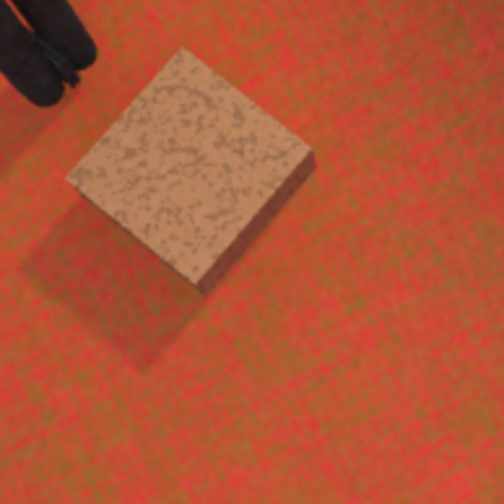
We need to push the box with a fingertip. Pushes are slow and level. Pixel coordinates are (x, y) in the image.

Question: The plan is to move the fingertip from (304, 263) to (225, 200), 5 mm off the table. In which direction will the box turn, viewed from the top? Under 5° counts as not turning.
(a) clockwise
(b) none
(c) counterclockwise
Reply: b

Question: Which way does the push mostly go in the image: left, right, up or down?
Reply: left
